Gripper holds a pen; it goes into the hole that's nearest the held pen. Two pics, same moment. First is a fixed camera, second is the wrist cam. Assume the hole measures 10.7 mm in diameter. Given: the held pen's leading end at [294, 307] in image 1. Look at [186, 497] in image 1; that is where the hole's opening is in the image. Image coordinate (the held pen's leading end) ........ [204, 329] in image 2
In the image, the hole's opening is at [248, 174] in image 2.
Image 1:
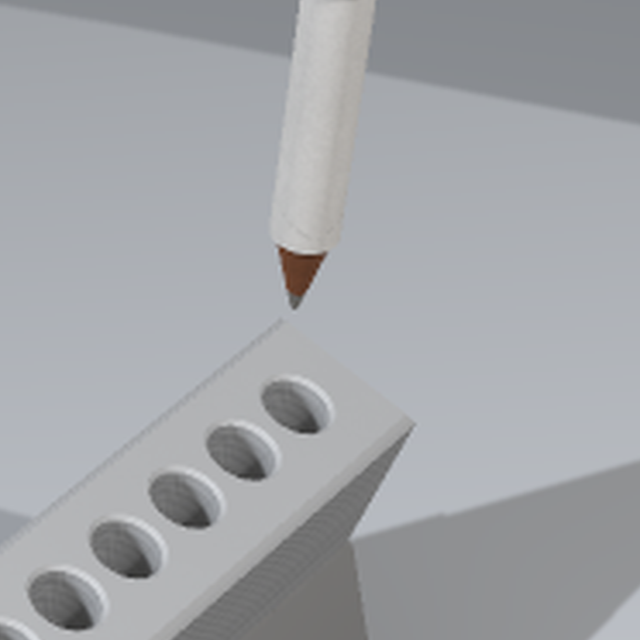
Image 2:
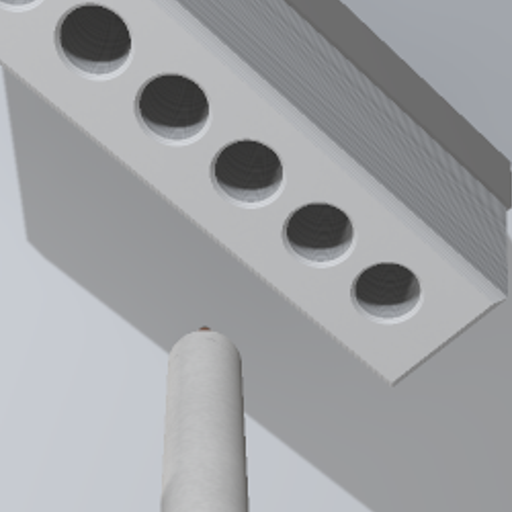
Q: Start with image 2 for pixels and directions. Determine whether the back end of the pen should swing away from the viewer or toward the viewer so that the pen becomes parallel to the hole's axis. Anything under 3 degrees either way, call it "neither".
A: away
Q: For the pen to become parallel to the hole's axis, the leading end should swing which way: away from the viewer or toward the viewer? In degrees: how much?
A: 15 degrees toward
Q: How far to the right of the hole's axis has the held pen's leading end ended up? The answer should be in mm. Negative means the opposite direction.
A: -1.7
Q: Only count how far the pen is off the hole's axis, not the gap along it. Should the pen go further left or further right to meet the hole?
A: right
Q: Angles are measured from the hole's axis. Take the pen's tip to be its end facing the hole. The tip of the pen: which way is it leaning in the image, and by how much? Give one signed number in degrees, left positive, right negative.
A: 4°
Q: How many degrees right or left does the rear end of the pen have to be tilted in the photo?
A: 4° left.
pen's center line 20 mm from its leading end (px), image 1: [311, 188]
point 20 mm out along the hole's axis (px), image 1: [236, 403]
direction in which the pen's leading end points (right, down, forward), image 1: [-0.09, 0.74, 0.66]
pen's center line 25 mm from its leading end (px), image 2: [204, 403]
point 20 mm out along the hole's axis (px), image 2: [234, 244]
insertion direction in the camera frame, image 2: [0.12, -0.71, 0.69]
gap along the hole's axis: 41.4 mm
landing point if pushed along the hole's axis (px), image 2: [237, 173]
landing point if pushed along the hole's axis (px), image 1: [188, 505]
